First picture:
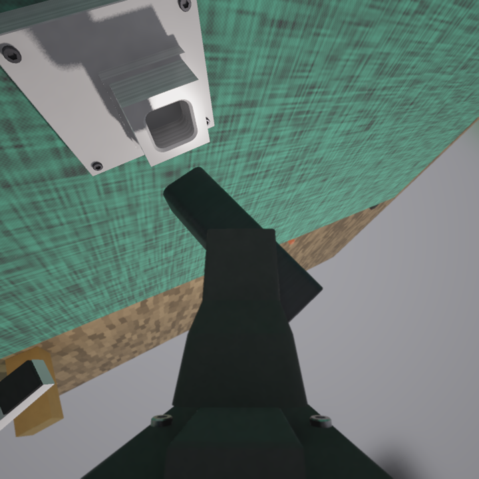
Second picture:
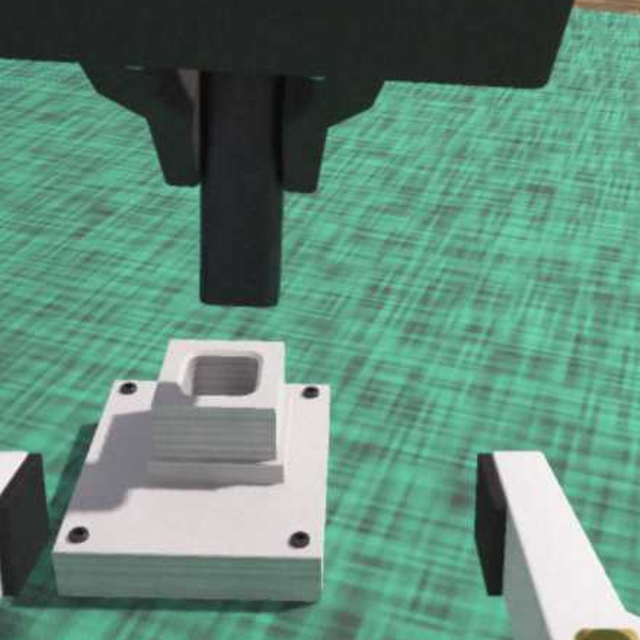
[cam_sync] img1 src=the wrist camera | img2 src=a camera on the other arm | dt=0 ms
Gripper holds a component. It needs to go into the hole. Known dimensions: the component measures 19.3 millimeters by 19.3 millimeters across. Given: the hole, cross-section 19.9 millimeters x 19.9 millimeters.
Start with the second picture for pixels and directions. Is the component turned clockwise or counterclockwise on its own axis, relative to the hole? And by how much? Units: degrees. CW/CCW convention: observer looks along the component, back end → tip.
Counterclockwise, 1 deg

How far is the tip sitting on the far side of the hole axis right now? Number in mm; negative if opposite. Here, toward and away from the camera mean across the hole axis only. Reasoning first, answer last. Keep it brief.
The second picture: tip at [241, 294], hole at [220, 372]
The first picture: tip at [186, 190], hole at [172, 127]
Let g be the gap along the axis, d the offset away from the second picture's camera, and s the offset to the right in the second picture
s ≈ 6.2 mm
In the second picture it looks 19.0 mm out along the axis: 0.83 g + 0.55 d - 0.01 s = 19.0
In the first picture it looks -9.7 mm across the axis (right is positive): 1.0 d - 0.1 s = -9.7
Solving: g = 29.0 mm, d = -9.1 mm
Answer: -9.1

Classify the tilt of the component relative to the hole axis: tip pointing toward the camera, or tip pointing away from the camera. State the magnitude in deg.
Toward, 11 deg

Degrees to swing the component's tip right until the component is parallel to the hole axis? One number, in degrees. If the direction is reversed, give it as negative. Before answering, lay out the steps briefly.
Tip at [241, 294]
50 mm back along its center line: [245, 90]
If it were straight, that would be at [233, 100]
The difference has a component of 13.6 px right
At about 4.39 px/mm, that's 13.6 / 4.39 = 3.1 mm
Its back end leans asin(3.1 / 50) = 4° that way, so its tip points left
Answer: 4
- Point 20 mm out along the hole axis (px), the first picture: [191, 156]
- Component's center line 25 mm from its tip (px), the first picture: [223, 230]
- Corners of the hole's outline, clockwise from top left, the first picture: [143, 116], [188, 99], [196, 136], [158, 152]
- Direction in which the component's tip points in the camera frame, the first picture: [-0.66, -0.68, 0.31]
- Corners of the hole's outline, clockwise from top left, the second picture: [189, 351], [260, 353], [254, 393], [178, 392]
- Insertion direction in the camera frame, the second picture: [-0.02, 0.85, 0.52]
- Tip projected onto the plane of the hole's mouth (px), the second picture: [244, 389]
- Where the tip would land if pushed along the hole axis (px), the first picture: [160, 147]

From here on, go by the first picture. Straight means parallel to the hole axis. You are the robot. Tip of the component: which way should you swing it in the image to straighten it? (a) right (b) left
a

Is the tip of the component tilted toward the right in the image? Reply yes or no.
no
